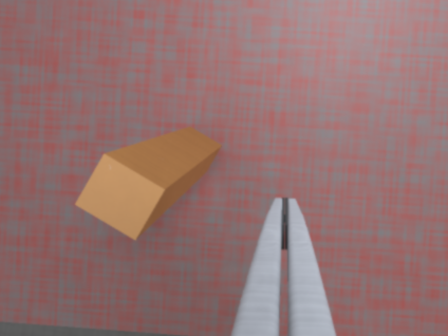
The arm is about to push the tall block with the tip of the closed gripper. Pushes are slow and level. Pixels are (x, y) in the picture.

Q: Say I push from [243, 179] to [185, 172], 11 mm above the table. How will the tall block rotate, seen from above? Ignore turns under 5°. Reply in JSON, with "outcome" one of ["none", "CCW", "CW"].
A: {"outcome": "CW"}

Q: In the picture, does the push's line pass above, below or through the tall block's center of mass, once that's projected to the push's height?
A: Below it

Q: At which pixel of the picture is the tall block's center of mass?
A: [171, 165]
